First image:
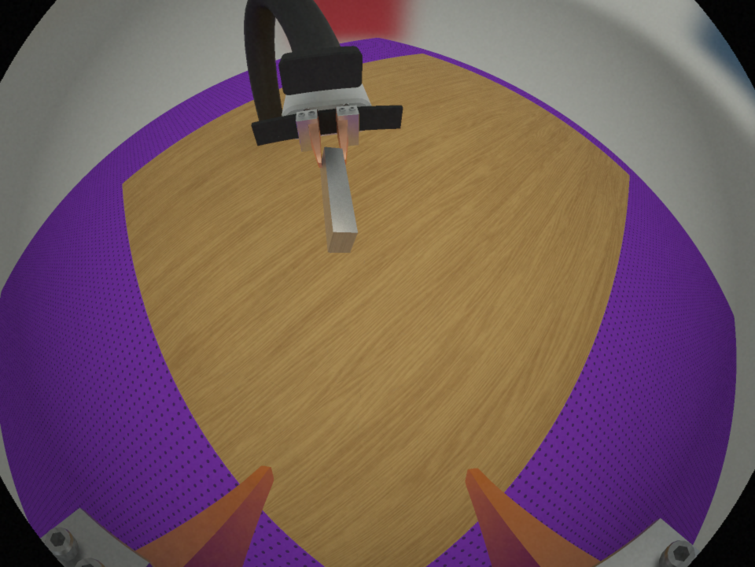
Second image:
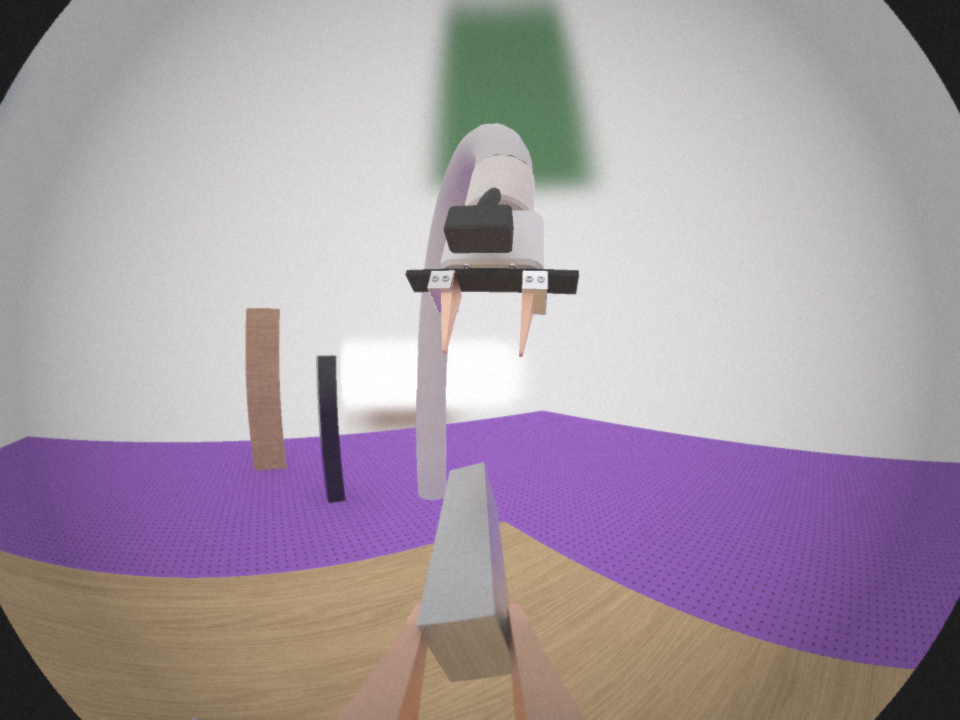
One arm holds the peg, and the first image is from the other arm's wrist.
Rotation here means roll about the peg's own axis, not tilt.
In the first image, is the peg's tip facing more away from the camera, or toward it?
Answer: Toward

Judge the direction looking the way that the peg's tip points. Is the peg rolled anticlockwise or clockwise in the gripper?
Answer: Anticlockwise

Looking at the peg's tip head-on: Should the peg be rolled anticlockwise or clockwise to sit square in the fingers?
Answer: Anticlockwise

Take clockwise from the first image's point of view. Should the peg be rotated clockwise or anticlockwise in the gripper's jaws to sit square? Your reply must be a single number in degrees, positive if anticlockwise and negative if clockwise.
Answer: 15.2
